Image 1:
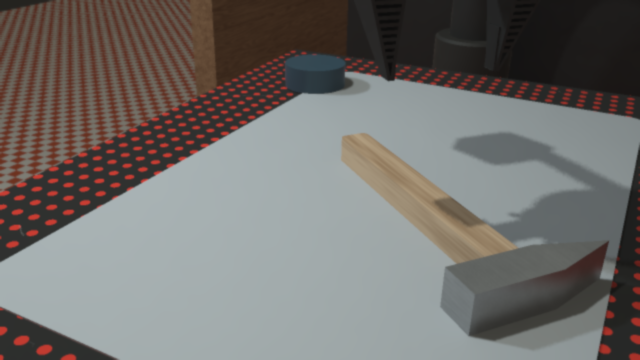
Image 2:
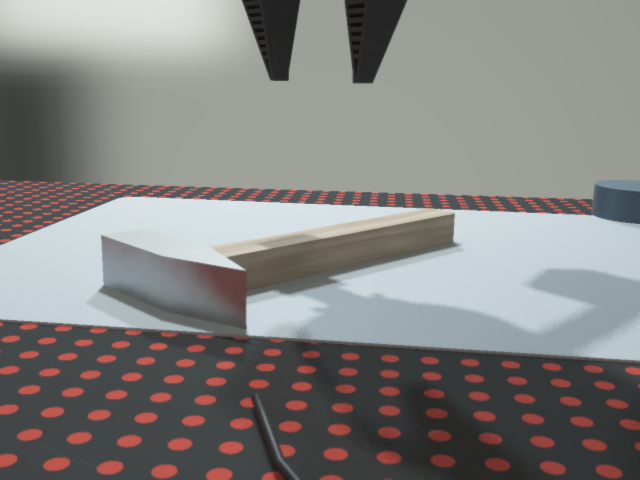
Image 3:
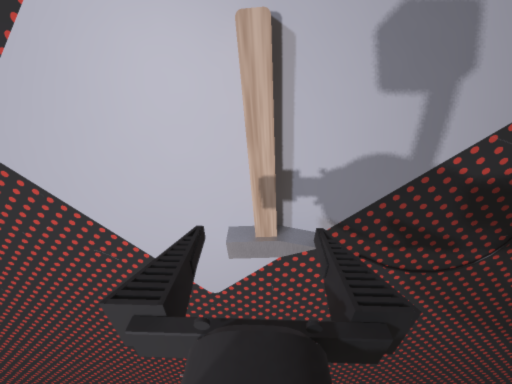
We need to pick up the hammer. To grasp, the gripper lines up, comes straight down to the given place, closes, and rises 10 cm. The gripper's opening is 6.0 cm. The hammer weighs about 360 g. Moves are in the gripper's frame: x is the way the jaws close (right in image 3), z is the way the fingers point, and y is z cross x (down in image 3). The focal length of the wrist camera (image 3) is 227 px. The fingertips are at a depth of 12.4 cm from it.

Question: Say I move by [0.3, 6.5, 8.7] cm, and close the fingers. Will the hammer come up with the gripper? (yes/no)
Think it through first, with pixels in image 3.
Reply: Open fingertips: [233, 221] and [292, 222]
Their height above the table: 0.6 cm
Way in: clear.
The fingers overlap it by 1.2 cm from their tips.
Width at the pads: 2.1 cm
Once gripped, the pads press on it about 5° from head-on.
Weight: about 360 g
Center of mass: [263, 232], 1.1 cm horizontally from the middle of where it's gripped
The pads can hold that.
Answer: yes
